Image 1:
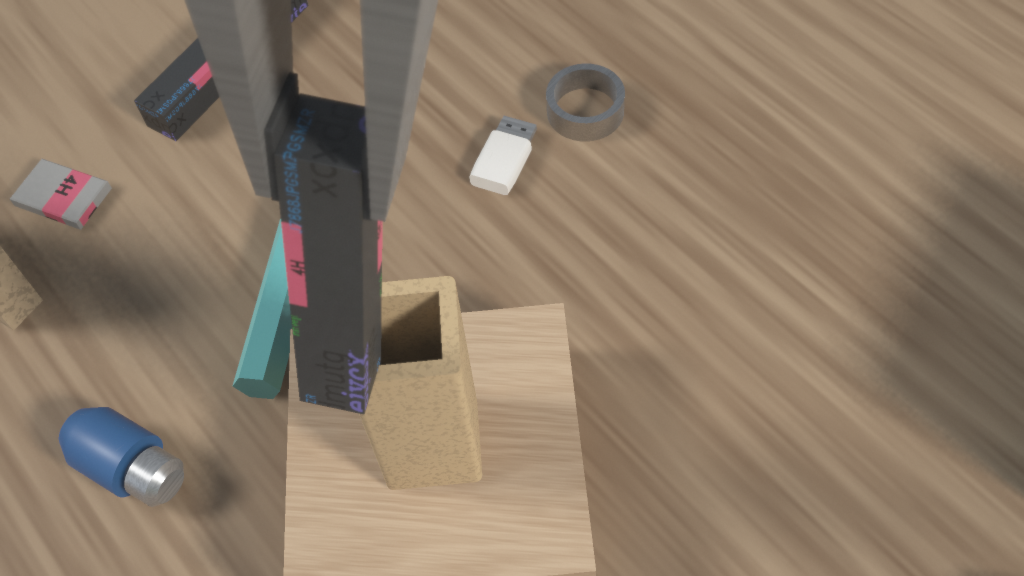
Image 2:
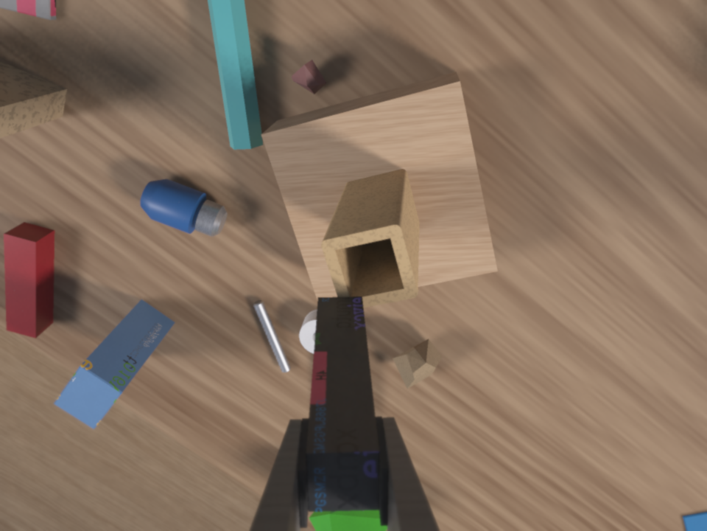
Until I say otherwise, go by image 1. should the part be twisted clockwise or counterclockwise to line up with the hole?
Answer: counterclockwise
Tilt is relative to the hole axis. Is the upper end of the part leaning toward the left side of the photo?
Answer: No
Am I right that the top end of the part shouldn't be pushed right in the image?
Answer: Yes
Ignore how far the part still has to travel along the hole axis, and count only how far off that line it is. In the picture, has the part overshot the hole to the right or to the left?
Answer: It has overshot to the left.
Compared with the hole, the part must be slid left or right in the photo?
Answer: Right
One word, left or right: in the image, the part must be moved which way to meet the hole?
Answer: right
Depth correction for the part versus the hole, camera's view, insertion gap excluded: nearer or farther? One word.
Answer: farther
